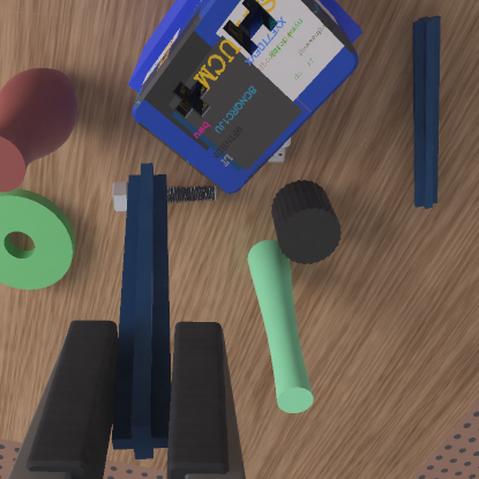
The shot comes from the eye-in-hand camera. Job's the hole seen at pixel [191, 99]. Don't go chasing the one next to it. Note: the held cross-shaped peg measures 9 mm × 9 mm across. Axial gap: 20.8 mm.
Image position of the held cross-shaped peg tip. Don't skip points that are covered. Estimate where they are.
[148, 179]

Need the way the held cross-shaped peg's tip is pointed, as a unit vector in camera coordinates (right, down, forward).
[-0.05, -0.73, 0.68]

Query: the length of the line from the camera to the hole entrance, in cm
15.2 cm

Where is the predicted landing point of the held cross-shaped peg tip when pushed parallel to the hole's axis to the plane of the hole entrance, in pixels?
[157, 145]

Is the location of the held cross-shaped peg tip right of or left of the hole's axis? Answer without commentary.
Left

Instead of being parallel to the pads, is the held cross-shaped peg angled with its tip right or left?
Left

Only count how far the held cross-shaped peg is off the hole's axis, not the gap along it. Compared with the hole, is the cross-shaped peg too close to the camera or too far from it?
Too far

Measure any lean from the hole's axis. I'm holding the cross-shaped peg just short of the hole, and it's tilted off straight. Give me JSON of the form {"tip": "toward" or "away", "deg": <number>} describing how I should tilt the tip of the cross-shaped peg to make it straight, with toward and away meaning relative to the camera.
{"tip": "away", "deg": 4}

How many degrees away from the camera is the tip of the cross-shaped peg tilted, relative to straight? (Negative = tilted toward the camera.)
-4°

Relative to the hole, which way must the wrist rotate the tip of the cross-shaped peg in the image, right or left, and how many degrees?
Right, 8 degrees
